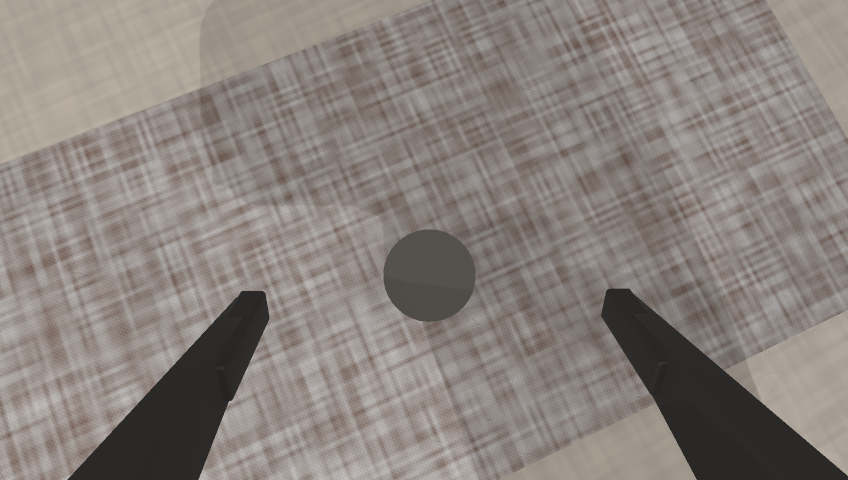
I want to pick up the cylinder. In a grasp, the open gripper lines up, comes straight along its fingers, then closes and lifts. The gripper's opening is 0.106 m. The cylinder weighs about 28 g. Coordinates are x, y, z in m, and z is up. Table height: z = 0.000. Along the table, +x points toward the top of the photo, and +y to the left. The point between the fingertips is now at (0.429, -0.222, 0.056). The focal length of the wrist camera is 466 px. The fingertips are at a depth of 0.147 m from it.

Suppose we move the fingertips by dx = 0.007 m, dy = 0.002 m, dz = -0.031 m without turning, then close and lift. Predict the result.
It's held firmly, and lifts cleanly.

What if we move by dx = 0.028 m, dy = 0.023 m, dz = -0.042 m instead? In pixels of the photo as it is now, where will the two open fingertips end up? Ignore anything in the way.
(246, 237) and (504, 236)

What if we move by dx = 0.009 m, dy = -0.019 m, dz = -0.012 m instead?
(335, 280) and (640, 278)
